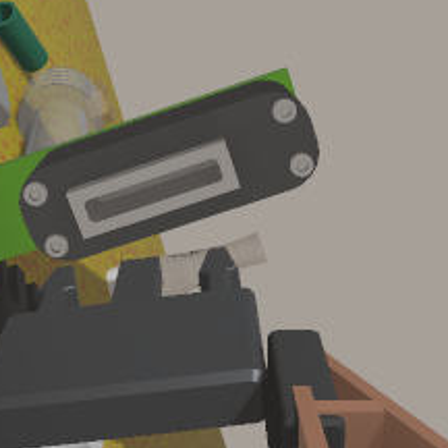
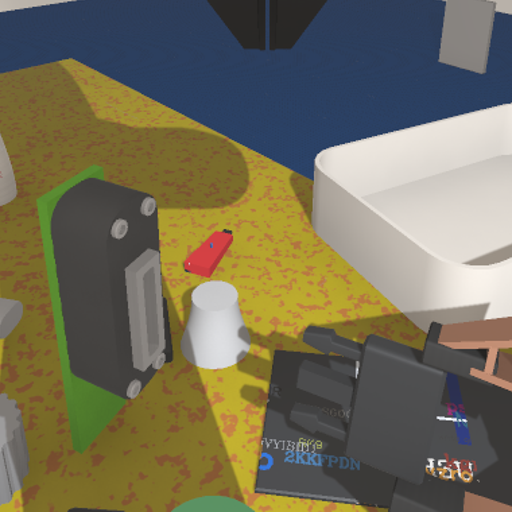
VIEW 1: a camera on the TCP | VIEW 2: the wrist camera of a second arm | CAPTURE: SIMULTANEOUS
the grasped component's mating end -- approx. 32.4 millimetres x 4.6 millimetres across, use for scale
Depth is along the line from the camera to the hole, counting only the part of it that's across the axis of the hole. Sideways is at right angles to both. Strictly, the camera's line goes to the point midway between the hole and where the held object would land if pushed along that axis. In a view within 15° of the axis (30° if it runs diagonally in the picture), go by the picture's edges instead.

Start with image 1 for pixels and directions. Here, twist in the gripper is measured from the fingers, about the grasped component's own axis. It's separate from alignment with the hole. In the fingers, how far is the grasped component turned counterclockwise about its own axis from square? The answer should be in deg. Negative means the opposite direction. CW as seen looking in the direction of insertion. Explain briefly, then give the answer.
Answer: Across its leading end, its midline runs from (56,279) to (228,258)
Square in the fingers, that would run from (55,269) to (228,269)
So it's rolled about 8° counterclockwise
Answer: 8

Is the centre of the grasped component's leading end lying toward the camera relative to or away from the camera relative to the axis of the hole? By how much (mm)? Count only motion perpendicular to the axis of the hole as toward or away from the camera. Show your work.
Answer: Image 1: leading end at (142,269), hole at (153,190)
Image 2: leading end at (299,372), hole at (151,312)
Let g be the gap along the axis, d the offset away from image 1's camera, and s the offset to the right in image 1
s ≈ 0.0 mm
In image 1 it looks 13.3 mm out along the axis: 0.29 g + 0.96 d = 13.3
In image 2 it looks 46.1 mm out along the axis: 0.88 g + 0.45 d - 0.17 s = 46.1
Solving: g = 53.6 mm, d = -2.3 mm
Answer: 2.3 mm toward

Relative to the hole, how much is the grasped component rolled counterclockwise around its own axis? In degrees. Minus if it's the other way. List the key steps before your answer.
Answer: Across its leading end, its midline runs from (56,279) to (228,258)
Matched to the hole, that would run from (61,294) to (224,243)
So it's rolled about 11° clockwise
Answer: -11

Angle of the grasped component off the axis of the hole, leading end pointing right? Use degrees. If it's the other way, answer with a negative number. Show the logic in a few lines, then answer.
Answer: Leading end at (142,269)
30 mm back along its center line: (124,372)
If it were straight, that would be at (129,359)
The difference has a component of 3.0 px left
At about 7.74 px/mm, that's 3.0 / 7.74 = 0.4 mm
Its rear end leans asin(0.4 / 30) = 1° that way, so its leading end points right
Answer: 1

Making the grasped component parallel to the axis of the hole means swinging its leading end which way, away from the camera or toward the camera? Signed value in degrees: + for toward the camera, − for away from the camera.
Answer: -4

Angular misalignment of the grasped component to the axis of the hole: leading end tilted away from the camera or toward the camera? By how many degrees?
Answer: 4° toward
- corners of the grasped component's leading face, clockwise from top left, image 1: (54,267), (226,246), (229,271), (59,291)
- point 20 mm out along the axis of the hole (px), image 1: (149,217)
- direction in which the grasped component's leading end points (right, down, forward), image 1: [0.00, -0.28, 0.96]
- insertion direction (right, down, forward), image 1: [-0.02, -0.22, 0.97]
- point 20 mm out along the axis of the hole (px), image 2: (203,332)
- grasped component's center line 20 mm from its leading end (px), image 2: (366,397)
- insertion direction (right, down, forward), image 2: [-0.90, -0.18, 0.40]
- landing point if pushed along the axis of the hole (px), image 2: (147,313)
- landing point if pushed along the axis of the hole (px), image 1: (154,182)

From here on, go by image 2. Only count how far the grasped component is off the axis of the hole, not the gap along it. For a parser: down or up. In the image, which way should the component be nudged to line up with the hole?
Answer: up

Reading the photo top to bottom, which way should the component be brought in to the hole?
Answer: Toward the top
